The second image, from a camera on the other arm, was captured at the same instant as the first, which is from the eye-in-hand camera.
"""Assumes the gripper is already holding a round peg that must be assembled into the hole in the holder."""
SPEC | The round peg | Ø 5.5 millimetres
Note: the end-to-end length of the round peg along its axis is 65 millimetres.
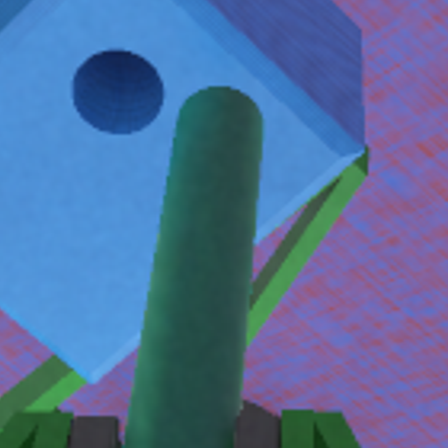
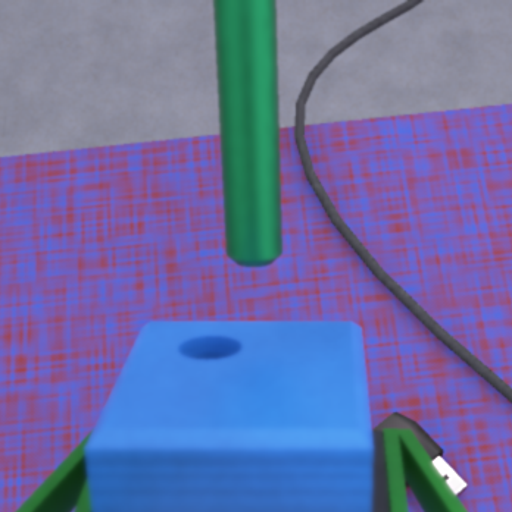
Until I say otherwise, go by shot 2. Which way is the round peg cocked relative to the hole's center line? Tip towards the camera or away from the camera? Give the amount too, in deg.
0.4° away
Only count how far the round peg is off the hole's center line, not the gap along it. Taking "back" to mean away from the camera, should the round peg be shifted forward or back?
forward
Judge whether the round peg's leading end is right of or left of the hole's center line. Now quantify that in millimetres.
4.7 mm right
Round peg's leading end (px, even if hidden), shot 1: [221, 120]
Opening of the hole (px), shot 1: [117, 92]
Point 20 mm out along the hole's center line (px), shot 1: [88, 235]
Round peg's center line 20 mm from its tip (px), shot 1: [201, 275]
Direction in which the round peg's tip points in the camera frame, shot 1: [0.03, -0.51, 0.86]
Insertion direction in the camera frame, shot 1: [0.02, -0.51, 0.86]
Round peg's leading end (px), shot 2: [254, 261]
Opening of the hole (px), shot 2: [210, 347]
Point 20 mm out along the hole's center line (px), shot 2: [199, 136]
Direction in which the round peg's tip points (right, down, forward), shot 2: [0.01, 0.90, 0.43]
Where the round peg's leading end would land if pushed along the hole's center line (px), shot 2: [256, 325]
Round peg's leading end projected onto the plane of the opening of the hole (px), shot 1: [225, 76]
